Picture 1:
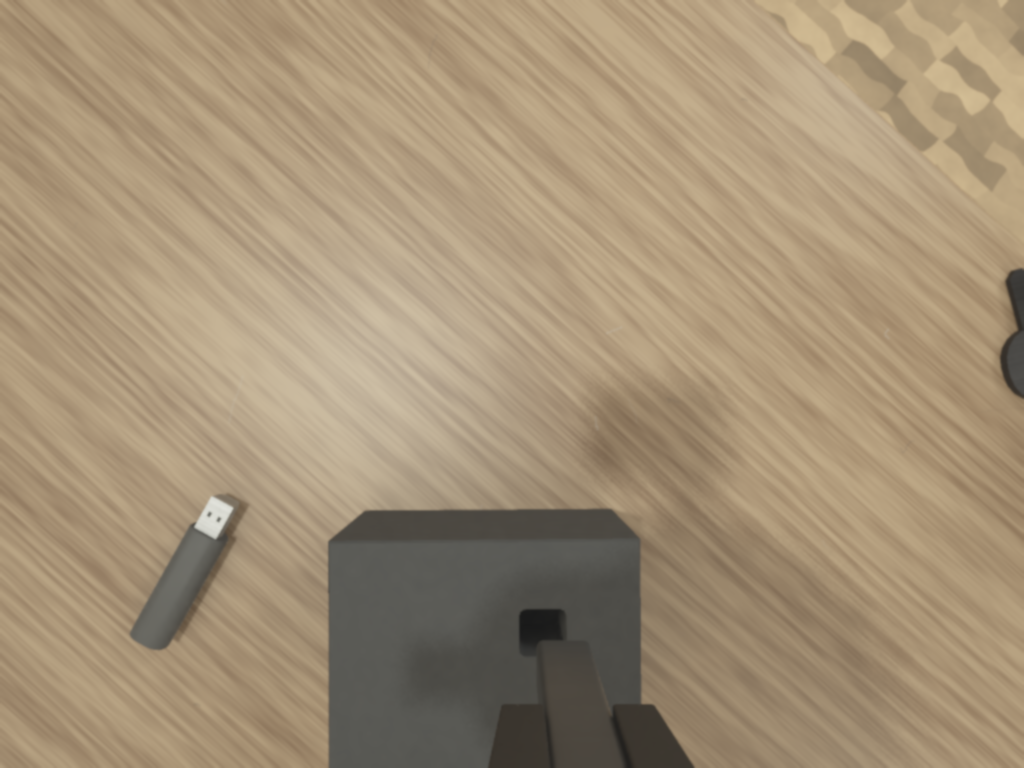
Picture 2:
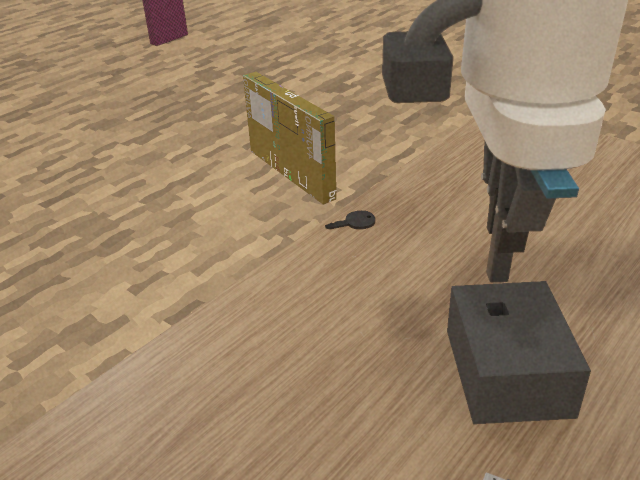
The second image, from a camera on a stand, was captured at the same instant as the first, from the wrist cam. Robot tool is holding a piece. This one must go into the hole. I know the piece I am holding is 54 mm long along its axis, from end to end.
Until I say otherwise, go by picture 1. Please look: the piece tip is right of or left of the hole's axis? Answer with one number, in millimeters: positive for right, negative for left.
3
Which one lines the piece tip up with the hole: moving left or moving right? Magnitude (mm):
3 mm left
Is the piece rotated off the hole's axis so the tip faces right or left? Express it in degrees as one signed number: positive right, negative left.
1
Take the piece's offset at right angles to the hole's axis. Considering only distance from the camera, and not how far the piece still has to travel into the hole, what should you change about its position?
Move it farther from the camera
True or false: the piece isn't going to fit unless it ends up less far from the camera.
False
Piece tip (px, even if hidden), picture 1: (563, 665)
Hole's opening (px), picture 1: (542, 633)
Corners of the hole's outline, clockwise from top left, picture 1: (519, 609), (566, 609), (566, 656), (519, 657)
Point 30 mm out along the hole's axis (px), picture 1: (552, 687)
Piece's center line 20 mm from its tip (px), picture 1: (572, 713)
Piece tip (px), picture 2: (496, 277)
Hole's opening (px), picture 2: (497, 309)
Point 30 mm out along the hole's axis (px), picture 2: (502, 273)
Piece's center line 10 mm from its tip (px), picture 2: (499, 265)
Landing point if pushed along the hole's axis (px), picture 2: (492, 306)
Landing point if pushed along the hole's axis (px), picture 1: (553, 623)
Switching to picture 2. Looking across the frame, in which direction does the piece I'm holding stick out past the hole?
To the left.
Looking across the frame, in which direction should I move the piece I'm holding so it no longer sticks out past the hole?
To the right.
